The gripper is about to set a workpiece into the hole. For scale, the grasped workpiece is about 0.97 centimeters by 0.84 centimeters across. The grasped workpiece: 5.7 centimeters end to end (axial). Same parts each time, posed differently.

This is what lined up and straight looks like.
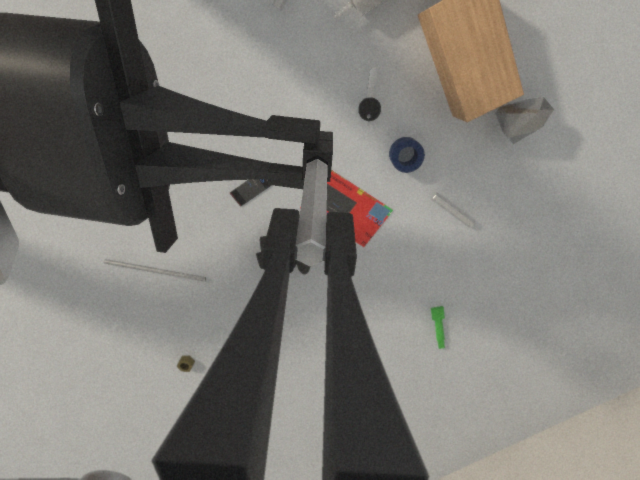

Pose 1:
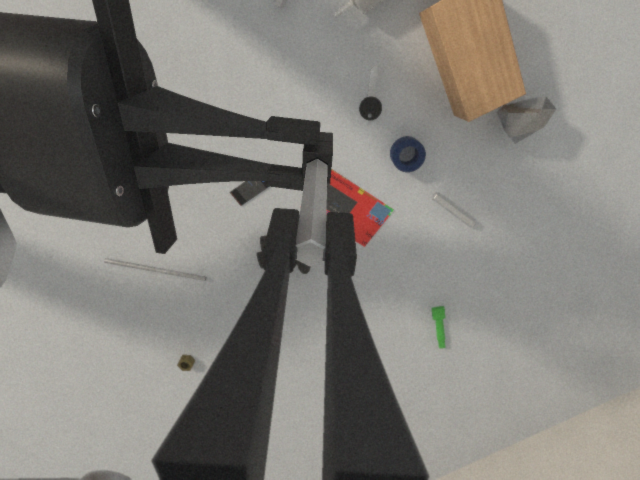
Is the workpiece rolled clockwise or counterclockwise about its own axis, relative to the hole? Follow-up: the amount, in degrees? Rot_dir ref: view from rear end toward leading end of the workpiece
0 degrees
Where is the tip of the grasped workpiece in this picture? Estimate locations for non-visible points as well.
[316, 169]
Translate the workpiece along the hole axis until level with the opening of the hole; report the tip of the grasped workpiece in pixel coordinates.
[316, 168]

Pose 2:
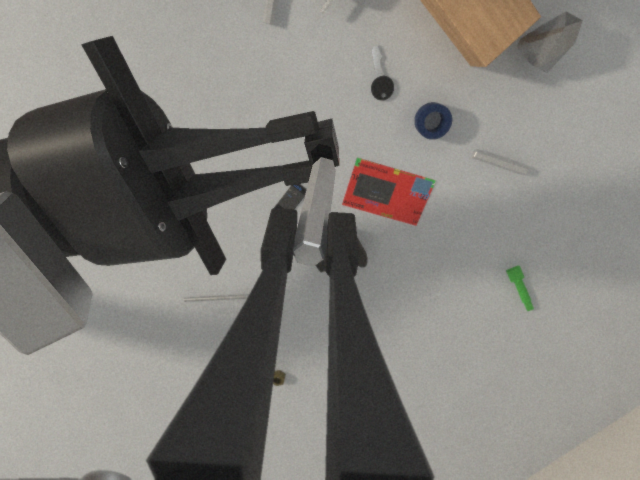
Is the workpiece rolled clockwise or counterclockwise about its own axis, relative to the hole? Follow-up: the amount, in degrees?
1 degree counterclockwise
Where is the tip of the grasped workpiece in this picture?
[324, 167]
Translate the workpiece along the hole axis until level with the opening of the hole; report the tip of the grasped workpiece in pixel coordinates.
[324, 159]

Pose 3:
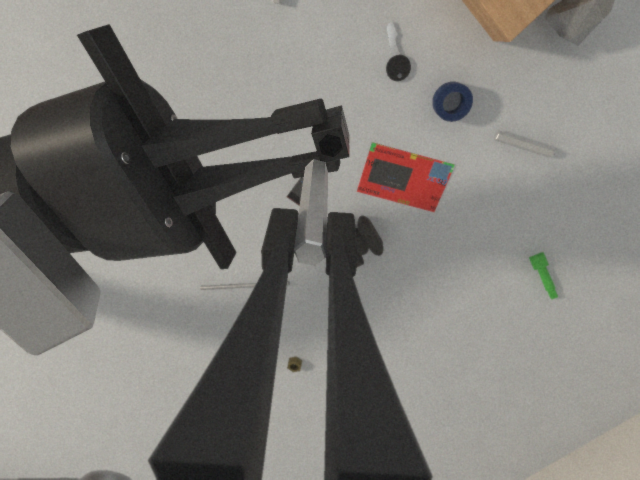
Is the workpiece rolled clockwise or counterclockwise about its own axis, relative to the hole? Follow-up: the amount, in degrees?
1 degree clockwise
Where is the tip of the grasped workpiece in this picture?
[316, 169]
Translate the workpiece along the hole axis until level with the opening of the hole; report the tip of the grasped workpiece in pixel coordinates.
[317, 166]

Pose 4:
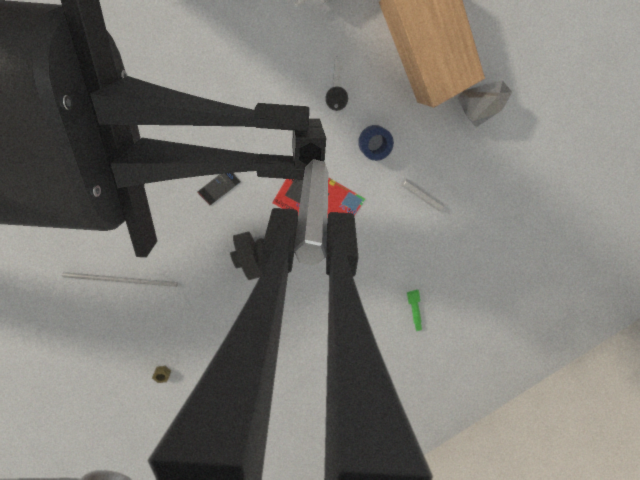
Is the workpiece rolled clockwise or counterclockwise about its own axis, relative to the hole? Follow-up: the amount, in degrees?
21 degrees counterclockwise
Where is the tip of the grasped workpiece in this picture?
[316, 169]
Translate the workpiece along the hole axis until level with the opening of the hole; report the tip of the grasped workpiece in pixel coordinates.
[316, 168]

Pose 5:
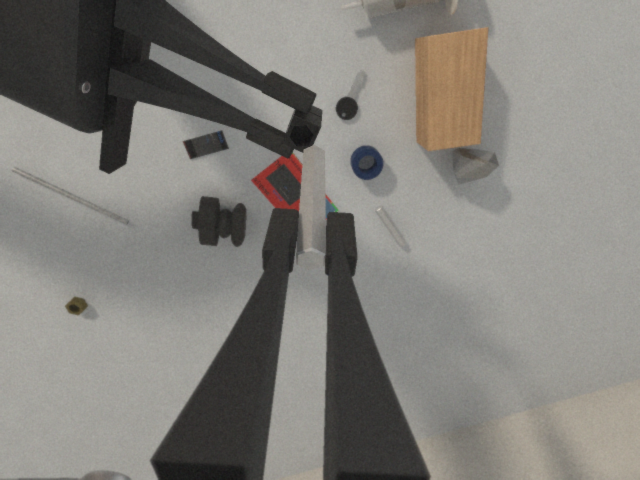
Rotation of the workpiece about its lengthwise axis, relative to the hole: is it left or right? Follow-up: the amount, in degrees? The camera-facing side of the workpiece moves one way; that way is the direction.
20 degrees left
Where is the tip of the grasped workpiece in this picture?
[313, 154]
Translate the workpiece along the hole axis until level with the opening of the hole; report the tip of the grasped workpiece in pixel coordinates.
[315, 144]

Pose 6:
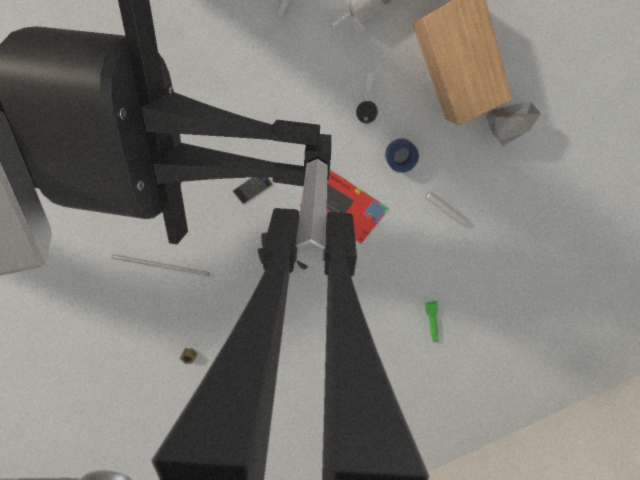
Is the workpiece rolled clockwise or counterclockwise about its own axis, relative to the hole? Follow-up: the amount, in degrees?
0 degrees
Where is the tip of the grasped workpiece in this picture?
[316, 169]
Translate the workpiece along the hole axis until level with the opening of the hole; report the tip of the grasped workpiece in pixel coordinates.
[318, 151]

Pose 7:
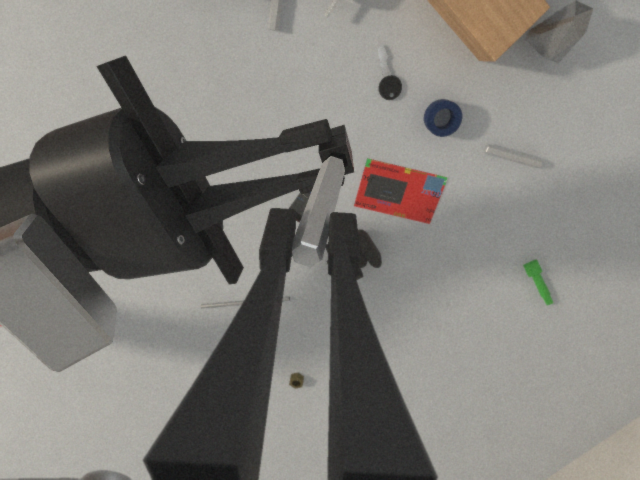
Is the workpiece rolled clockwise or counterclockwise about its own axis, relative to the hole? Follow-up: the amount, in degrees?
2 degrees clockwise
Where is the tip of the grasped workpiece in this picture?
[333, 166]
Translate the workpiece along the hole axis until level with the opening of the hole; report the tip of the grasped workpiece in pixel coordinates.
[333, 158]
